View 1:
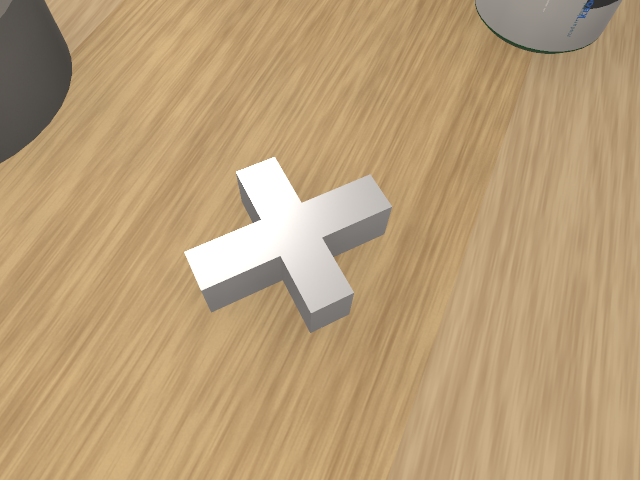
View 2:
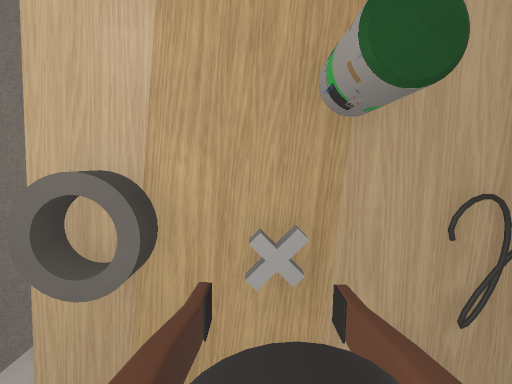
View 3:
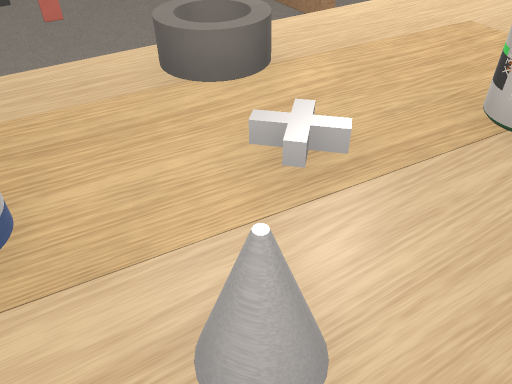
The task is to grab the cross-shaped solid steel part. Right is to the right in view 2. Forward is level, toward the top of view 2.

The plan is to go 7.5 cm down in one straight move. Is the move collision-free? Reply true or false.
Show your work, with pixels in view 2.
Path of the gripper's tip: (272, 302) to (267, 257)
Height above the table: 15.4 cm to 7.9 cm
Nothing is in the way.
Answer: true
